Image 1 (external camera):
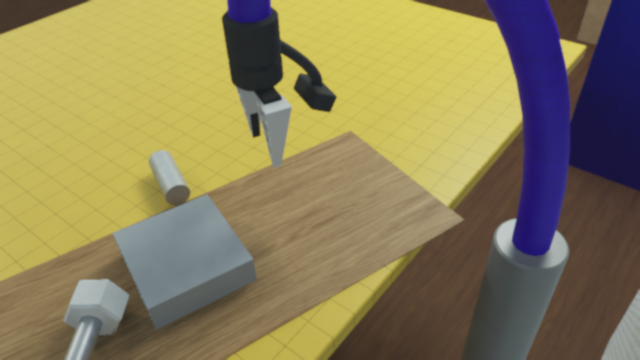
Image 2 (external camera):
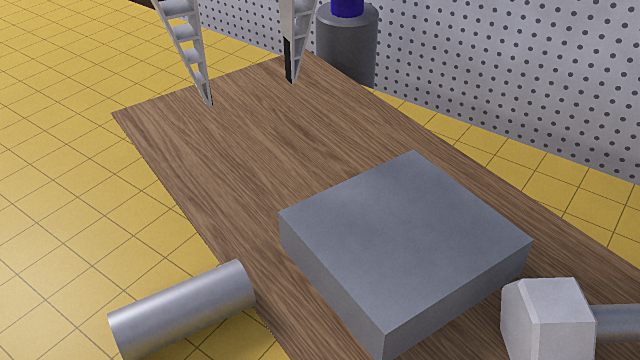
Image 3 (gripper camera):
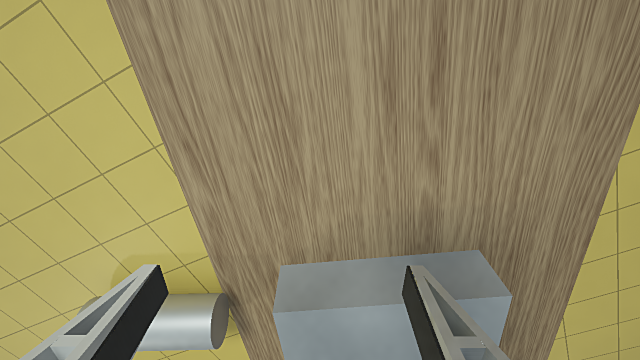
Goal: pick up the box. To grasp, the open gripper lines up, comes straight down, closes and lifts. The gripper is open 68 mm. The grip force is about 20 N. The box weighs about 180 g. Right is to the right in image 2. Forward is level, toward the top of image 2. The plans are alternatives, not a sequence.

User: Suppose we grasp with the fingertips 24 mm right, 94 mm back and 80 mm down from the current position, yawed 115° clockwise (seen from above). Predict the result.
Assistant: It slips out as the fingers close.

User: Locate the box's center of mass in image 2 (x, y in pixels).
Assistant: (399, 243)

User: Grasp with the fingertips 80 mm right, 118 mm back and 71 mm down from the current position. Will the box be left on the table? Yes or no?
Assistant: Yes
